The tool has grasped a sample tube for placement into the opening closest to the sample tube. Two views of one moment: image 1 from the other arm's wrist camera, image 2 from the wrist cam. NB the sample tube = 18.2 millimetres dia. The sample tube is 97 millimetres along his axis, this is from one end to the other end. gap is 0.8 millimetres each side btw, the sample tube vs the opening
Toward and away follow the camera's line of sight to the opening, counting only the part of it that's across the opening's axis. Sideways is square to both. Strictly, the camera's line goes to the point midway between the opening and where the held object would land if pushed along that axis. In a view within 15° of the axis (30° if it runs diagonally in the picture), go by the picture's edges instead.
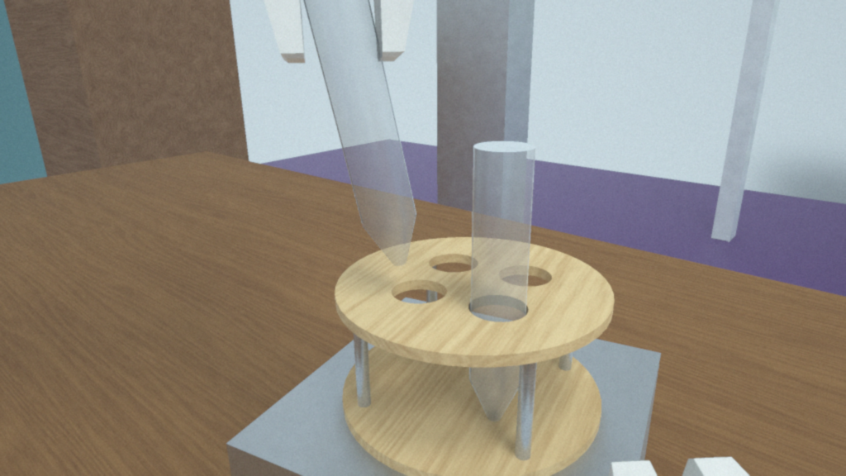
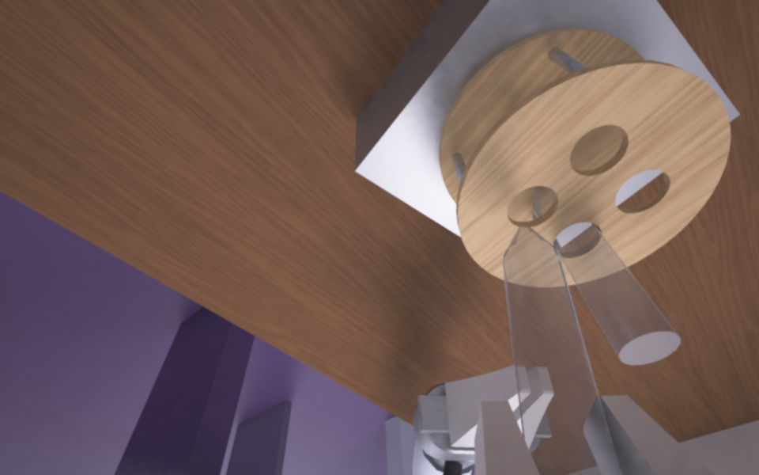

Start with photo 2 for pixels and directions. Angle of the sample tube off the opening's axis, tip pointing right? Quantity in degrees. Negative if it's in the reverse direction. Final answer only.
10
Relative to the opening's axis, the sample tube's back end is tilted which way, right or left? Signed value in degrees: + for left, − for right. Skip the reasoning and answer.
10
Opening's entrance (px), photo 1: (419, 291)
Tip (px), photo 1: (399, 263)
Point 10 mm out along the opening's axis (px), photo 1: (418, 264)
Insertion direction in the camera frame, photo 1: [0.01, 0.94, 0.34]
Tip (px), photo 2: (524, 229)
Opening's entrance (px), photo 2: (532, 207)
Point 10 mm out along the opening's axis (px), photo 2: (541, 223)
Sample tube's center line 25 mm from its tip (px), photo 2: (534, 278)
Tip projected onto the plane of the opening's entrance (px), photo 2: (514, 211)
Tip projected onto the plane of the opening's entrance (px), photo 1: (400, 294)
